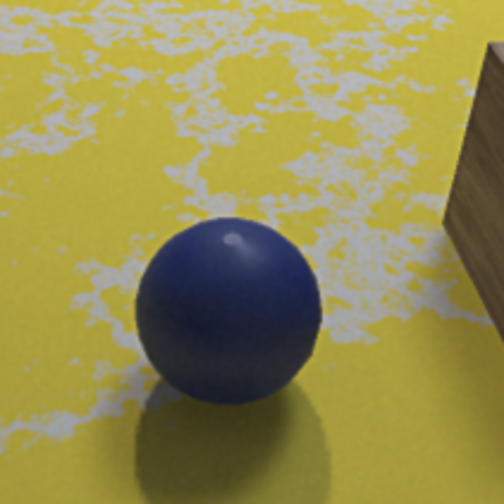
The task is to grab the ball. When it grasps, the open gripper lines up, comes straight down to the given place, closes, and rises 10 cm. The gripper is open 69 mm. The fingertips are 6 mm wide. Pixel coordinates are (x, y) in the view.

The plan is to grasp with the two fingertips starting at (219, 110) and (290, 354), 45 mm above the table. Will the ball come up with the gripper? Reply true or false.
false
